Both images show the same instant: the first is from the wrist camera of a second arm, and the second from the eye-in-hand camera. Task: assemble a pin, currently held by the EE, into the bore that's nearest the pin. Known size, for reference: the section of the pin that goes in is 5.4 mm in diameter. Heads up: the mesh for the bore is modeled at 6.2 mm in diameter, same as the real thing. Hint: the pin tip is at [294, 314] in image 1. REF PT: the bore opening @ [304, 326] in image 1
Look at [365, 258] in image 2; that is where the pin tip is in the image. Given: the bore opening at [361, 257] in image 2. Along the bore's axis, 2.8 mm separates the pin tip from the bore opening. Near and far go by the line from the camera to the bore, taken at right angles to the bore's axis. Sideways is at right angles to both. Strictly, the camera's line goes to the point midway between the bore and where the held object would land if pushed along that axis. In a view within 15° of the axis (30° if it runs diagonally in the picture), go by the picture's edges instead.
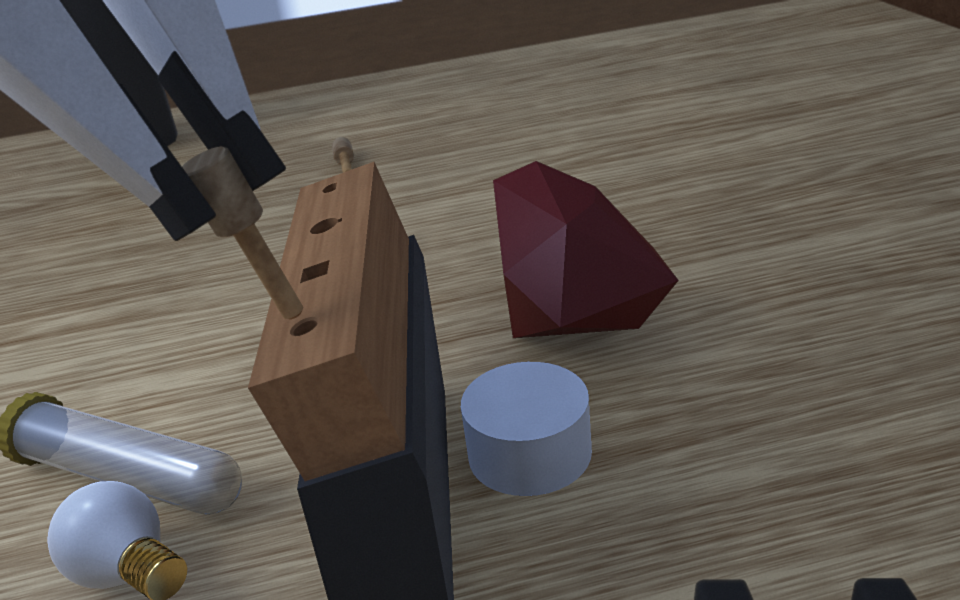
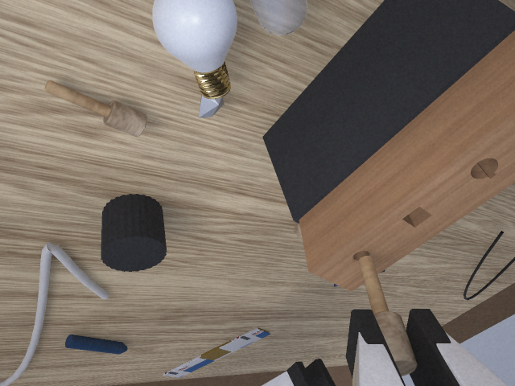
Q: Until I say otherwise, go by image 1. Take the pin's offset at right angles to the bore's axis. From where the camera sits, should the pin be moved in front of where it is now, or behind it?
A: in front

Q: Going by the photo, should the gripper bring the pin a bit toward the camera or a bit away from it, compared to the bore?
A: A bit toward the camera, 2 mm.

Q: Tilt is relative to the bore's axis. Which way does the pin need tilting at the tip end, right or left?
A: Left

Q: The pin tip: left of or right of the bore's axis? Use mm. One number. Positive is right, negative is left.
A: -1

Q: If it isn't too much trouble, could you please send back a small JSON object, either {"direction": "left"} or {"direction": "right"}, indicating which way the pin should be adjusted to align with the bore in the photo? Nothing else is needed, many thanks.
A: {"direction": "right"}
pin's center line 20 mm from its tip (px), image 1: [254, 246]
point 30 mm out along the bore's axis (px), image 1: [246, 220]
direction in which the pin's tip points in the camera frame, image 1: [0.36, 0.78, 0.51]
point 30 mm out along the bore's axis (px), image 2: [384, 326]
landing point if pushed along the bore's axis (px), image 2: [363, 253]
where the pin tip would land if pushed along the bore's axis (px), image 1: [299, 323]

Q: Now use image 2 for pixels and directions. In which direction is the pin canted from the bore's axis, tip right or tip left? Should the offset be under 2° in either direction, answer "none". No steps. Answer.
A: none
